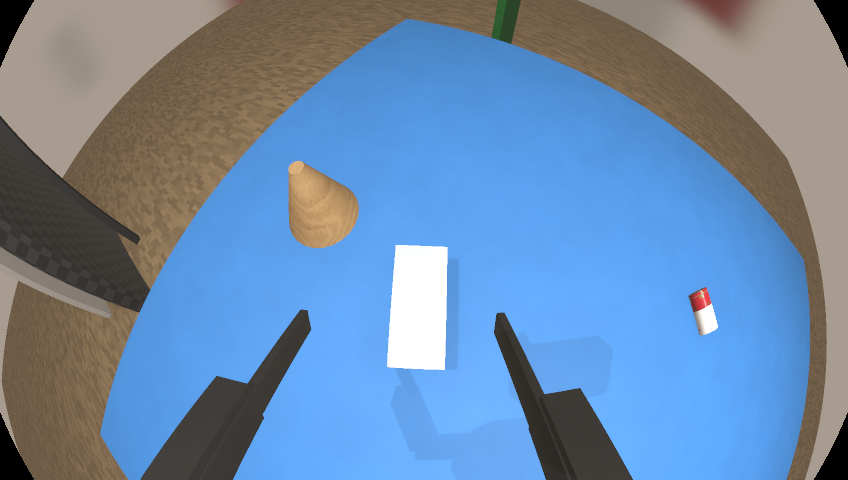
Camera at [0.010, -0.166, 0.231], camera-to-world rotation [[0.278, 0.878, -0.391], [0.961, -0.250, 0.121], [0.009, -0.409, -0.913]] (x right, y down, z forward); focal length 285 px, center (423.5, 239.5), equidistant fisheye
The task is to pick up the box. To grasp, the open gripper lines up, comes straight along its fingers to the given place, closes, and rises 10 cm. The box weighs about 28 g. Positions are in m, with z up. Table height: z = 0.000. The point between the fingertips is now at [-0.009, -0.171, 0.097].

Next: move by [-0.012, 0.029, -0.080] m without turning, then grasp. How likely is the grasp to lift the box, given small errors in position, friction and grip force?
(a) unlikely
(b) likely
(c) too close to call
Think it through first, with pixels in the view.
Open fingertips: [381, 311] and [498, 310]
Their height above the table: 0.017 m
Way in: clear.
The fingers overlap it by 0.024 m from their tips.
Width at the pads: 0.039 m
Once gripped, the pads press on it head-on.
Weight: about 28 g
Center of mass: [418, 308]
The pads can hold that.
Answer: b

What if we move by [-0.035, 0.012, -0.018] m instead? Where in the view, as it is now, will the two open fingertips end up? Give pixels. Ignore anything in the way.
[331, 262] and [485, 263]

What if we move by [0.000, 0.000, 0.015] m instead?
[297, 314] and [503, 318]

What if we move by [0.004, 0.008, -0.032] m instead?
[343, 330] and [496, 331]
